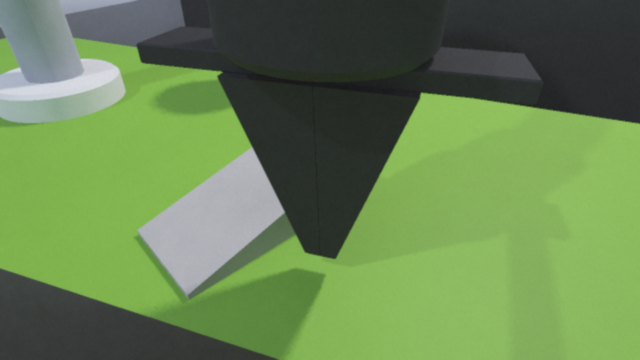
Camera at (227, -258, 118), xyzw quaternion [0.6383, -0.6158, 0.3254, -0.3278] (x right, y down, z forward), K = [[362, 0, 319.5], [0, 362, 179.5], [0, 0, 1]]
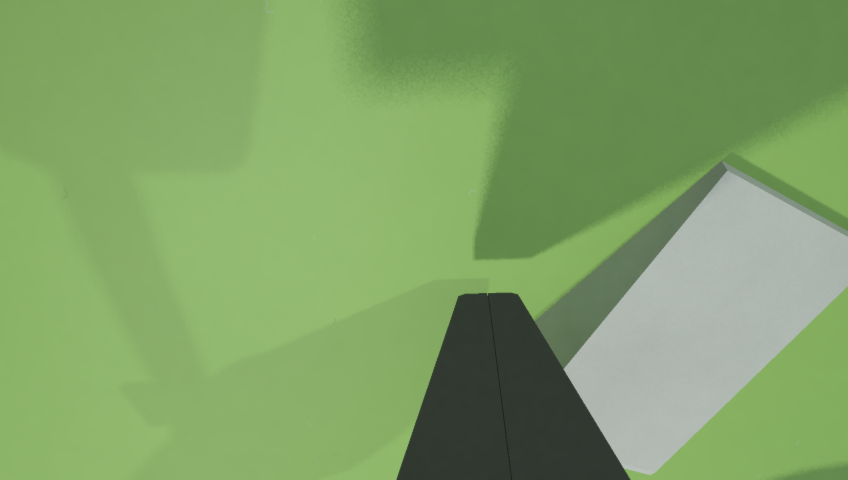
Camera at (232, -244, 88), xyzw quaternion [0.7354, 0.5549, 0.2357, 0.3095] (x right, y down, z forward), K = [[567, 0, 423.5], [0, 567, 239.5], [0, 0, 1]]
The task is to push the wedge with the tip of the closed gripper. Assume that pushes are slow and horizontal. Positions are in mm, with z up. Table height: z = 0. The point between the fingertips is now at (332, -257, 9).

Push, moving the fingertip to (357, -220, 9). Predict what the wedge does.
It slides, and turns clockwise by about 25° (seen from above).

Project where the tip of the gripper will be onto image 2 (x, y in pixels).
(660, 336)

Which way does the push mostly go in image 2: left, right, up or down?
right

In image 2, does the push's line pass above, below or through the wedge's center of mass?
Above it
